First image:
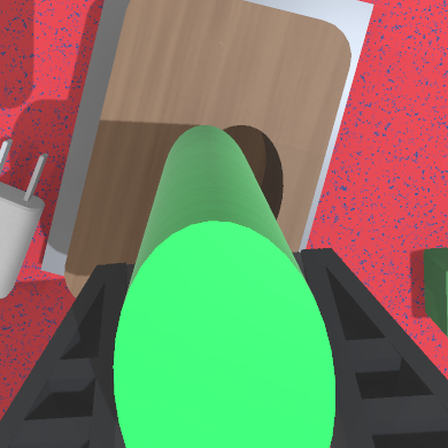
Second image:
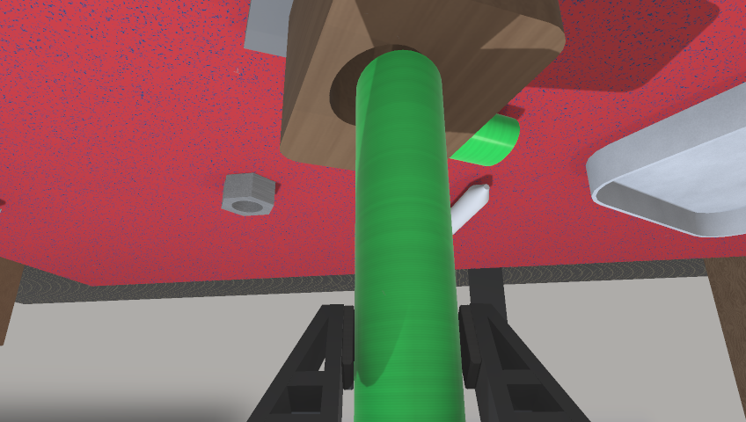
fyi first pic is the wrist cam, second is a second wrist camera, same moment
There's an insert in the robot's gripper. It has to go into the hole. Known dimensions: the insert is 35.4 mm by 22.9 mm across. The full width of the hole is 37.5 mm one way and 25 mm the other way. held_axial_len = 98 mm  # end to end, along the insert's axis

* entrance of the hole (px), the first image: x=230, y=198
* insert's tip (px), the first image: x=207, y=195
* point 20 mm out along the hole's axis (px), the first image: x=235, y=217
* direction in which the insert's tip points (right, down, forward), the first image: [0.04, -0.10, 0.99]
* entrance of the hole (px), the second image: x=378, y=90
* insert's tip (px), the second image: x=398, y=94
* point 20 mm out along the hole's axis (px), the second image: x=378, y=157
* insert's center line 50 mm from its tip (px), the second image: x=404, y=275
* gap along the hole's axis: 0.1 mm
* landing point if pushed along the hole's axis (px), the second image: x=398, y=93
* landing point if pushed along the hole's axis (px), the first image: x=207, y=195
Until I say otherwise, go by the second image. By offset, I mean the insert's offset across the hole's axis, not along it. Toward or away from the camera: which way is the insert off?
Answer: Away from the camera
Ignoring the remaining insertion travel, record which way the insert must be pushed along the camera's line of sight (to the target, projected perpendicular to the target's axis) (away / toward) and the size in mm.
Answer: Toward, 1.6 mm
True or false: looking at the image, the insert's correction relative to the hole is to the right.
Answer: False
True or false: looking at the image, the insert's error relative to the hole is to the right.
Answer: True
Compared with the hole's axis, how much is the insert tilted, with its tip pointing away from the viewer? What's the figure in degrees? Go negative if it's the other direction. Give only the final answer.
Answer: 0
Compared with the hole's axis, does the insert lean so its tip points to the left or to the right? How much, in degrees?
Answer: 0 deg
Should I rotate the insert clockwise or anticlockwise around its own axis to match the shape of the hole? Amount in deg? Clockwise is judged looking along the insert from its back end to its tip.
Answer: clockwise, 19 deg
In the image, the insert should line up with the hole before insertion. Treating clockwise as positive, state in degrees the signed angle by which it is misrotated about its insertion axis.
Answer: -19°
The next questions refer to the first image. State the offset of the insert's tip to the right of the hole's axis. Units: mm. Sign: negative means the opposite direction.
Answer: -5.6
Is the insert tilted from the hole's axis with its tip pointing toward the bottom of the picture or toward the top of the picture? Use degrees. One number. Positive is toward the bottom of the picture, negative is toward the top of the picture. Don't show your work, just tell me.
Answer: 0
